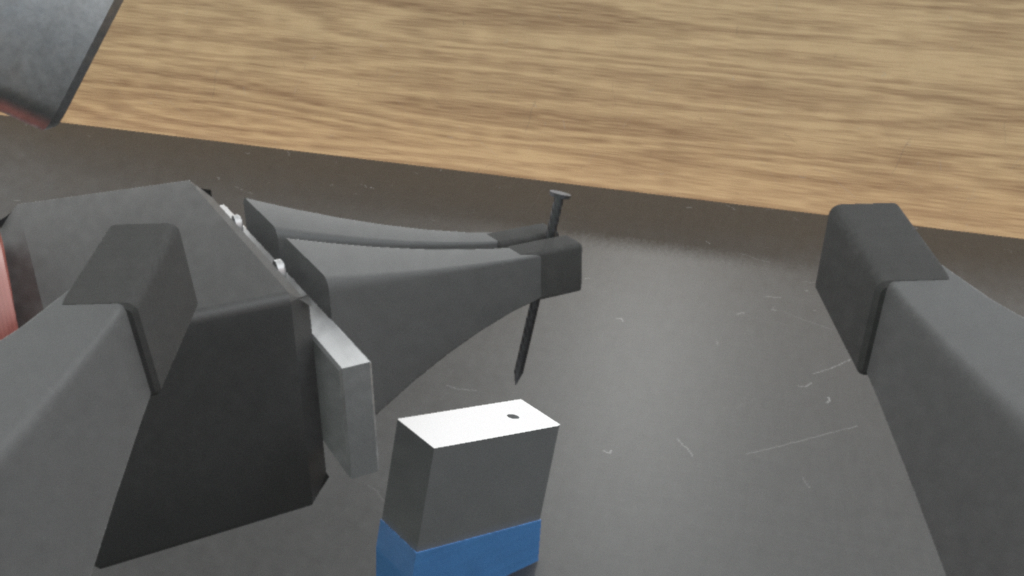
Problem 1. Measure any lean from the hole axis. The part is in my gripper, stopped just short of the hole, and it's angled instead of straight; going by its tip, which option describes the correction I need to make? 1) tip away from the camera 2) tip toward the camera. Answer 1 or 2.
1
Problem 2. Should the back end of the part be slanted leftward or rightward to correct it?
It should be slanted leftward.
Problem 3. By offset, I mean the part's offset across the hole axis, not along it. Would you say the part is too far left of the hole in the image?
Yes
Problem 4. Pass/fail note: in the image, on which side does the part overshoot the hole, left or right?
Left
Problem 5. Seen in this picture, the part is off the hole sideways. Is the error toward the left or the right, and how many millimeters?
Toward the left, 1 mm
